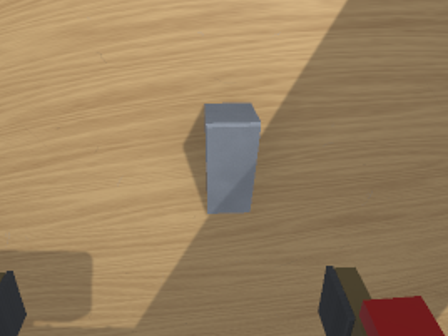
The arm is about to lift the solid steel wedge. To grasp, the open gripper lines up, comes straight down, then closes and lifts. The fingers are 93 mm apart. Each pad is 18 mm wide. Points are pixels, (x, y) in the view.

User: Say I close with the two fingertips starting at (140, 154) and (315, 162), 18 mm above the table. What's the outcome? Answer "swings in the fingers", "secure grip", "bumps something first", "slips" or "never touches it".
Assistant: secure grip
